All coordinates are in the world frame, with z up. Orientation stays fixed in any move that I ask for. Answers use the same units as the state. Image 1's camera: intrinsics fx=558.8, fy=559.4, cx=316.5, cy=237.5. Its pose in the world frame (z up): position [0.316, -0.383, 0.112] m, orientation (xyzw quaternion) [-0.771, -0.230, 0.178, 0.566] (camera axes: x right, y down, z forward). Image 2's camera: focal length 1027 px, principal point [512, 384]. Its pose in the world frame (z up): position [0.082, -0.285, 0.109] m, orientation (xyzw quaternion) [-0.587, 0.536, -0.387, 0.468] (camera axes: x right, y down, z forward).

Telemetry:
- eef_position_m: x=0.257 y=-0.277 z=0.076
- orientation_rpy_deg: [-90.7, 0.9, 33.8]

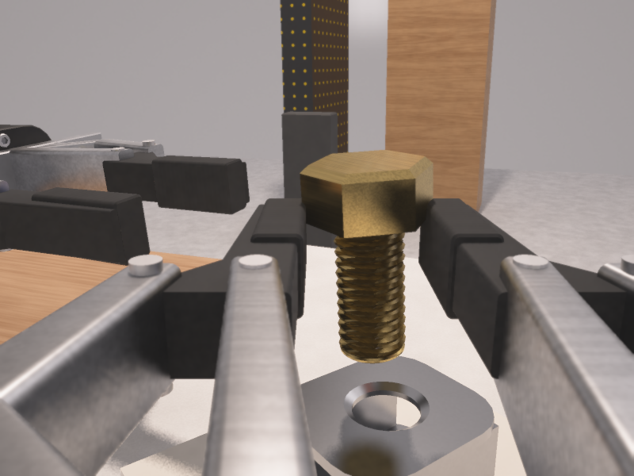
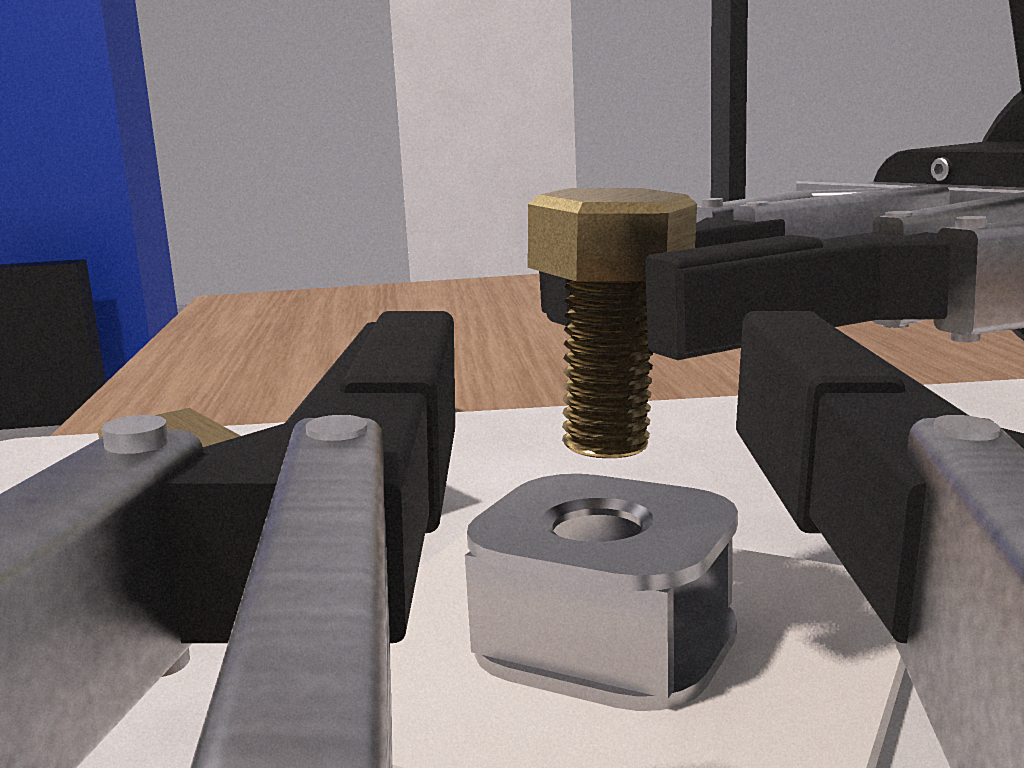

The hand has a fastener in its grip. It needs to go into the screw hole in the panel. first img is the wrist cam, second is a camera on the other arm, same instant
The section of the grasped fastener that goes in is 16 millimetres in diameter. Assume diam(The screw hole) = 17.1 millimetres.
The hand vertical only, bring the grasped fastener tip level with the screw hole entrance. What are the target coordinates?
x=0.257 y=-0.277 z=0.060
